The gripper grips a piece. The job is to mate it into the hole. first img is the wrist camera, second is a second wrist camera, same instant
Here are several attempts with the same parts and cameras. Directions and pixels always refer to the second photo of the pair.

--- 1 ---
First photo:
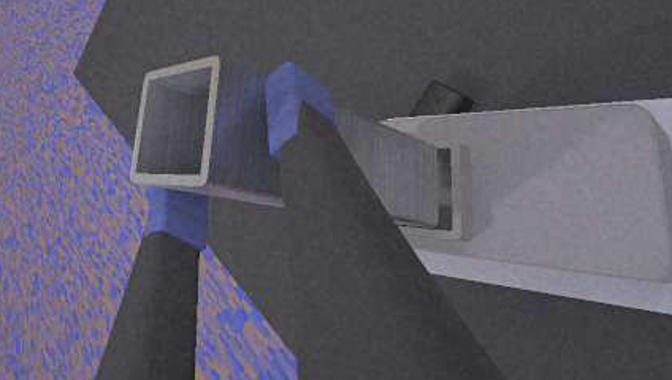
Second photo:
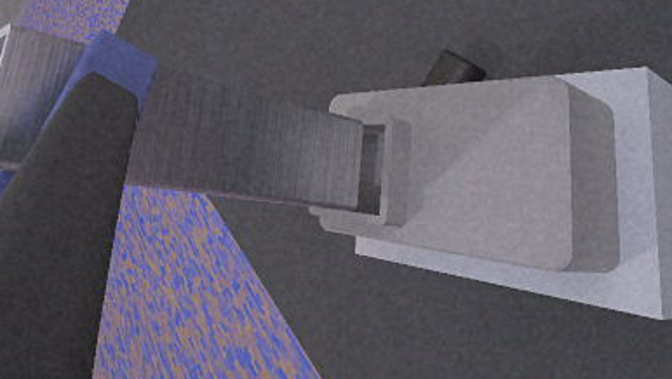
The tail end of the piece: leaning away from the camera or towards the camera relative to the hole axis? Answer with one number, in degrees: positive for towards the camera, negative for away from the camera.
0
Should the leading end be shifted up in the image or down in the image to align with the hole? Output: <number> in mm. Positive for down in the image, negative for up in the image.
0
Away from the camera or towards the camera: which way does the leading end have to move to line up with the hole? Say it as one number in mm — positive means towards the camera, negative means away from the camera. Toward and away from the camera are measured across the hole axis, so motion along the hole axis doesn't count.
0

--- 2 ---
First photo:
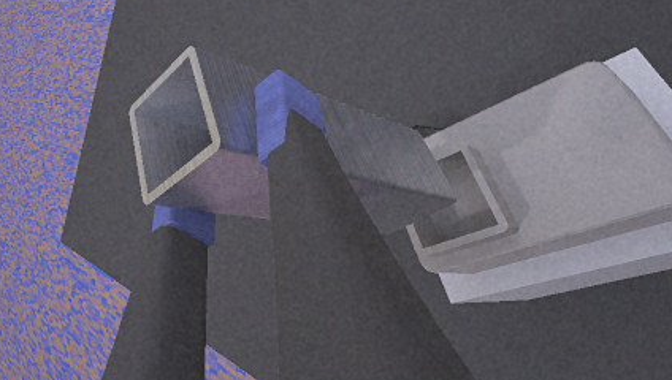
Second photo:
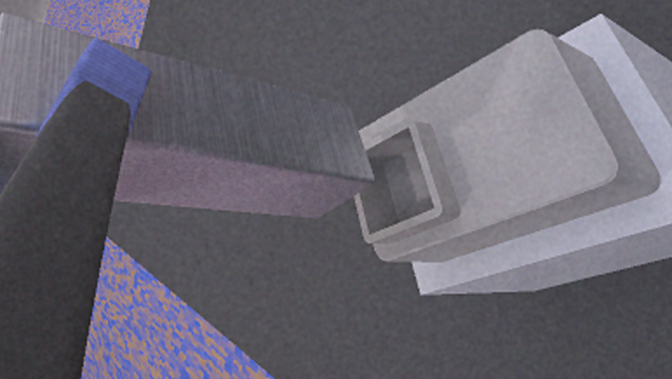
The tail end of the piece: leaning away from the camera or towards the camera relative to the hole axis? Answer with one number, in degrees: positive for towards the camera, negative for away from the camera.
0
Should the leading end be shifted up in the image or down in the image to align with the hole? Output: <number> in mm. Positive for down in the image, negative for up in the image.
4
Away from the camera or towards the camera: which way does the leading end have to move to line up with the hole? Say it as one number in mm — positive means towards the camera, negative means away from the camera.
2

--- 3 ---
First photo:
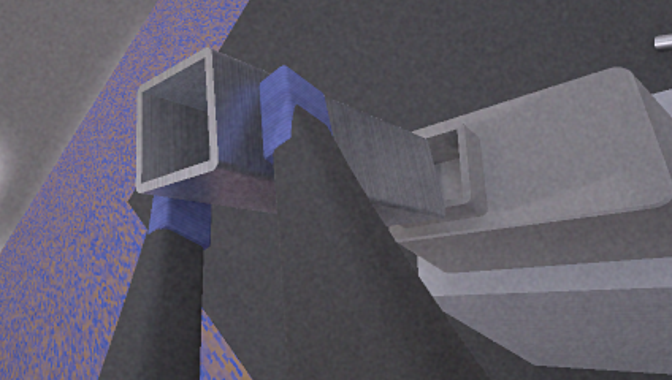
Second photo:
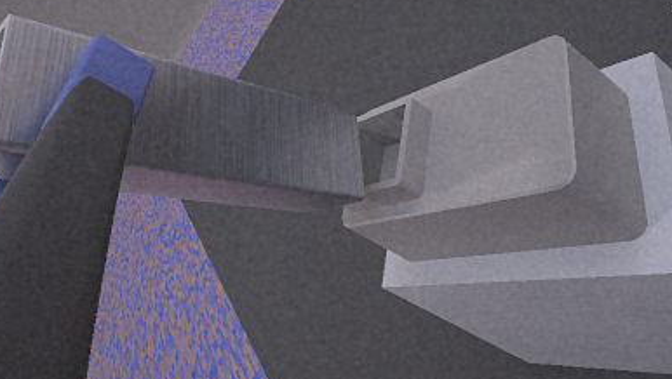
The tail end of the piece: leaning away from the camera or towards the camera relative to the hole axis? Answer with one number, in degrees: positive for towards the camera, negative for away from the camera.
17
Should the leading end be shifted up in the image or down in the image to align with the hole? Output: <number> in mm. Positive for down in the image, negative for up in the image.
-13
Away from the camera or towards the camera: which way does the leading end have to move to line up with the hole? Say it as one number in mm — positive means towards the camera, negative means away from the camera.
-9

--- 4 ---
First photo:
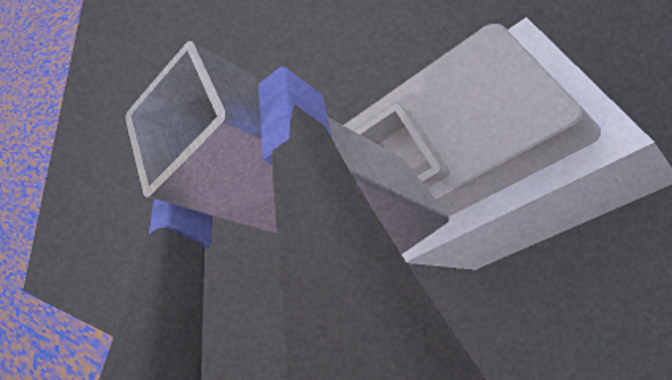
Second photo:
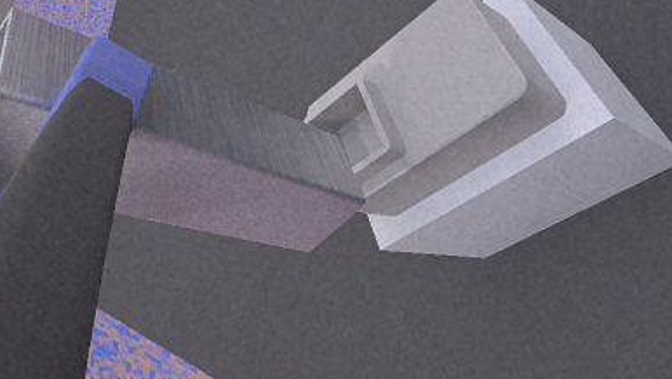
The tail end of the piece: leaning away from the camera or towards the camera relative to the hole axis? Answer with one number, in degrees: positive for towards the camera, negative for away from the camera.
-2
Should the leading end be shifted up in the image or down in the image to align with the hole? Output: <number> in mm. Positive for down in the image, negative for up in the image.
-23
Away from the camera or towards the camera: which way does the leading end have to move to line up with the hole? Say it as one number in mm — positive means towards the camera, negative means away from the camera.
-21
